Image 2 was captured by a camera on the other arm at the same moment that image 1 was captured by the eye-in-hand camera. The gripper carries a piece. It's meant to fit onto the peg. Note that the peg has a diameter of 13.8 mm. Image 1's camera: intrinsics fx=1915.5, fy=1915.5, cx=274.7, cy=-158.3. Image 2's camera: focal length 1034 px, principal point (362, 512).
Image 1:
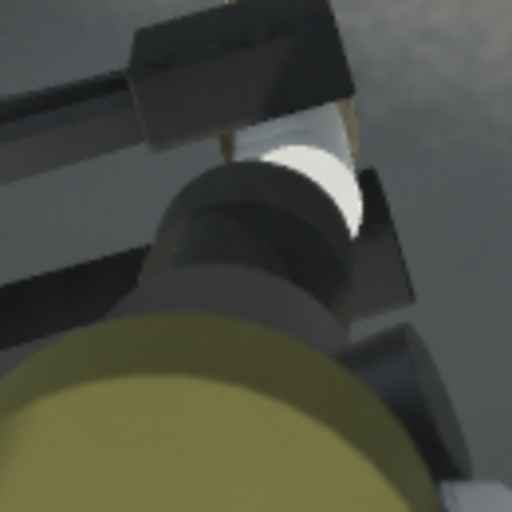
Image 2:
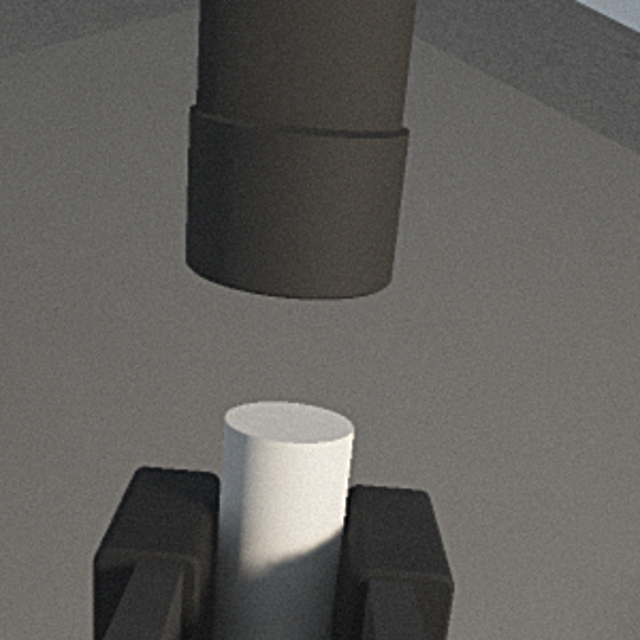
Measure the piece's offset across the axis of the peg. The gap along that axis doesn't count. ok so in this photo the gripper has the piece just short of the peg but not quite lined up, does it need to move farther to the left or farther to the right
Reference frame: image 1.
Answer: farther to the right
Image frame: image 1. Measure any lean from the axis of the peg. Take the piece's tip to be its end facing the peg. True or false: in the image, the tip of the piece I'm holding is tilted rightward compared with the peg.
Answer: True
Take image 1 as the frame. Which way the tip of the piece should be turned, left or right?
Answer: It should be turned to the left.
